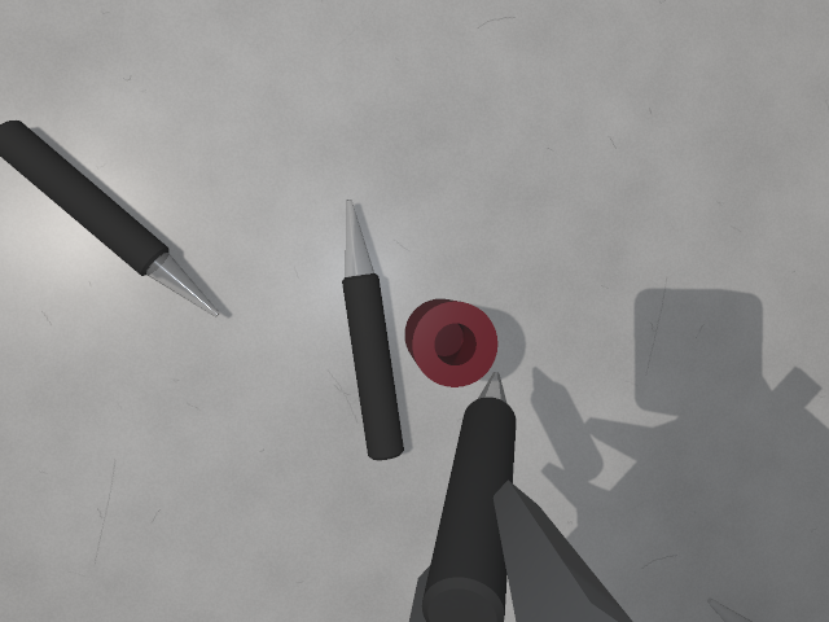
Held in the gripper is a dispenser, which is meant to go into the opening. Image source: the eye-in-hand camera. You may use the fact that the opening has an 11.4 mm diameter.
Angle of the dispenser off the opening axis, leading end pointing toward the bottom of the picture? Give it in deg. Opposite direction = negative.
-16
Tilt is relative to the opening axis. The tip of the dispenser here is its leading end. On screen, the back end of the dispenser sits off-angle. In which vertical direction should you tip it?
Up
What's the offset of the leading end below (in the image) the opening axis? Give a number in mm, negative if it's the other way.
6.5
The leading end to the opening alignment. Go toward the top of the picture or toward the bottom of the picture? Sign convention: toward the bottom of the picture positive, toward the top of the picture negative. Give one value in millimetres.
-6.5
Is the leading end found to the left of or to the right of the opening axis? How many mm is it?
Right, 8.4 mm
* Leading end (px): [496, 374]
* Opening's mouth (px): [455, 344]
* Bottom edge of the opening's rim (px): [455, 365]
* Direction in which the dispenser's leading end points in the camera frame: [0.16, -0.32, 0.94]
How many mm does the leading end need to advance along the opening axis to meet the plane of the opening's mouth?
Can't tell exactly from nearly end-on: about 7 to 25 mm. A side view would settle it.
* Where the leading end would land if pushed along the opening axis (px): [486, 368]
